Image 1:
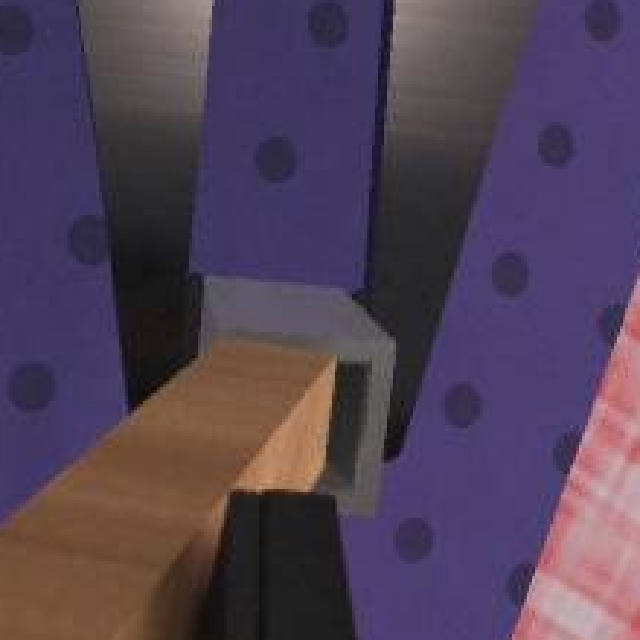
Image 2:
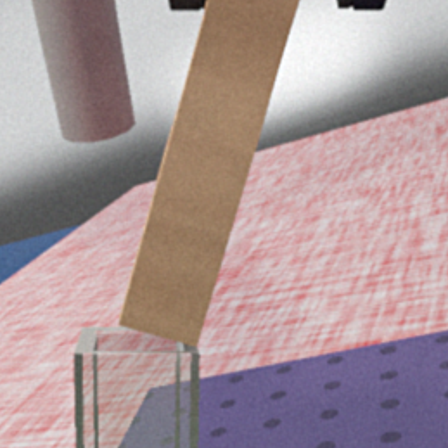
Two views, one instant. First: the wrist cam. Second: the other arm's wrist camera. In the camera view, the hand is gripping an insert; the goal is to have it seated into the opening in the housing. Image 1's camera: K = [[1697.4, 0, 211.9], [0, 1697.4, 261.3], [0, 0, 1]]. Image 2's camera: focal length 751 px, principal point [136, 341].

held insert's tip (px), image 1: [272, 402]
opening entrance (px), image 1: [297, 422]
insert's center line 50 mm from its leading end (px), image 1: [110, 591]
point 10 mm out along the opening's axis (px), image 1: [309, 447]
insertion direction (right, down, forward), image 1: [-0.05, -0.11, 0.99]
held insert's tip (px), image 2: [156, 329]
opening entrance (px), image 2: [136, 340]
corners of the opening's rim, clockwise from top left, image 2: [97, 330], [176, 330], [180, 350], [92, 350]
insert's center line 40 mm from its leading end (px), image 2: [245, 20]
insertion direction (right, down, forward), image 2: [0.00, 0.97, 0.24]
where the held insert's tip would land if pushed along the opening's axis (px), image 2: [156, 343]
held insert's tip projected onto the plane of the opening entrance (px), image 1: [270, 398]
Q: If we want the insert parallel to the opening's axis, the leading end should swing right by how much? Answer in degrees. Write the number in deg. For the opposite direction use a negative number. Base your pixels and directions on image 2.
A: 15.6
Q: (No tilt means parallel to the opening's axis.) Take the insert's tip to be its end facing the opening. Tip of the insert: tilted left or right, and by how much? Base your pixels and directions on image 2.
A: Left by 15.6°
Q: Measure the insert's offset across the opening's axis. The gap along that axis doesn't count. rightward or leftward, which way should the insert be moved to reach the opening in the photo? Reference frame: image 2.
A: leftward
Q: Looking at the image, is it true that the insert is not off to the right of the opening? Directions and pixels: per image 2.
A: No
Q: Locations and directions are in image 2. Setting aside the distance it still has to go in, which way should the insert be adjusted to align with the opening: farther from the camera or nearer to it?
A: Farther
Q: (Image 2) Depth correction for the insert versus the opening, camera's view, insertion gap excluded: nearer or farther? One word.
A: farther
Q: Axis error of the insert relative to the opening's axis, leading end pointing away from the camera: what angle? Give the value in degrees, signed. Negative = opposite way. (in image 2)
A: -3.9
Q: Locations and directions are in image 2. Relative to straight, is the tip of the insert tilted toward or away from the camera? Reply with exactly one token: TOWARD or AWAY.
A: TOWARD
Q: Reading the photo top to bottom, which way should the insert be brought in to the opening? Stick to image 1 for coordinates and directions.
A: Toward the bottom
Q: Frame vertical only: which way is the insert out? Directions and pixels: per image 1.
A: Toward the top
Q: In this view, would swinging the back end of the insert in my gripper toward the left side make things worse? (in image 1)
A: Yes
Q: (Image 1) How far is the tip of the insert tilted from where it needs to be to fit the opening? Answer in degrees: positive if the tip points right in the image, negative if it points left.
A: +15.9°
